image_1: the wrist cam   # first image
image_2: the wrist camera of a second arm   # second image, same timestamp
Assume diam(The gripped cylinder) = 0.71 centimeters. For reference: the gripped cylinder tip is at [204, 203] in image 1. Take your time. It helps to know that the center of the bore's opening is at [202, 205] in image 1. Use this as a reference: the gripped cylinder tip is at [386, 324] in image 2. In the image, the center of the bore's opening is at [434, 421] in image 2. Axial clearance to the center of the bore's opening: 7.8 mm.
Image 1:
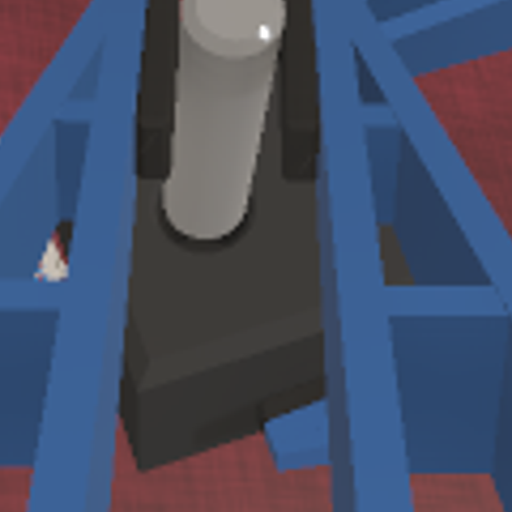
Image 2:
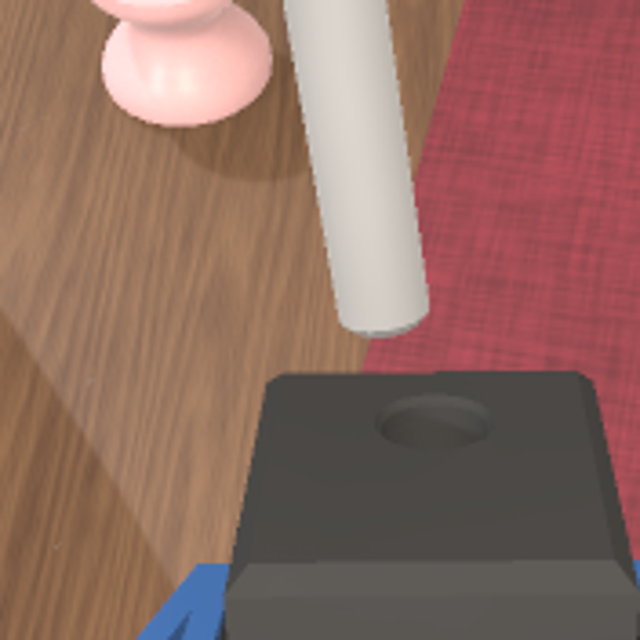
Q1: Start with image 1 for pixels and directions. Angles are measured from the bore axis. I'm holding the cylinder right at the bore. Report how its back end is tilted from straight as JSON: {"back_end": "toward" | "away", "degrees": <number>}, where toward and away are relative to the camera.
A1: {"back_end": "toward", "degrees": 7}
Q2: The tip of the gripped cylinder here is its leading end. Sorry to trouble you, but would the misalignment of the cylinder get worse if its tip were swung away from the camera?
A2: Yes
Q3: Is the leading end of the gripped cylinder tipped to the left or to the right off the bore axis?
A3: left
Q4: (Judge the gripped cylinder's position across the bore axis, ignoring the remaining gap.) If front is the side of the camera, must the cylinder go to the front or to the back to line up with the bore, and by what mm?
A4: To the back, 4 mm.
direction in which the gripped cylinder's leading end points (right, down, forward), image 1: [-0.08, 0.46, 0.88]
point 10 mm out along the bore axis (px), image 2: [433, 304]
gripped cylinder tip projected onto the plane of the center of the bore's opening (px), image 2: [388, 414]
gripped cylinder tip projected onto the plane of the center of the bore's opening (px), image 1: [202, 244]
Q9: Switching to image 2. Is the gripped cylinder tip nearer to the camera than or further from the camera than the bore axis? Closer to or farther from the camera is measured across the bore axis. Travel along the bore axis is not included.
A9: further
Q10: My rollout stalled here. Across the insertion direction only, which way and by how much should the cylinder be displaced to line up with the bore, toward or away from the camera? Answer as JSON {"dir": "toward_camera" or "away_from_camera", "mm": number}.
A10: {"dir": "toward_camera", "mm": 1}
